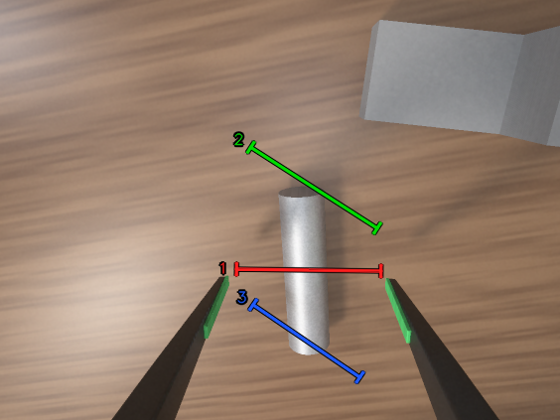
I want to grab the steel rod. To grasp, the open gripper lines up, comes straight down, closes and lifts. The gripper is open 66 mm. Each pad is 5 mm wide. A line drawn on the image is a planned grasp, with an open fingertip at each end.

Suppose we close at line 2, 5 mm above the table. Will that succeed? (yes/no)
no
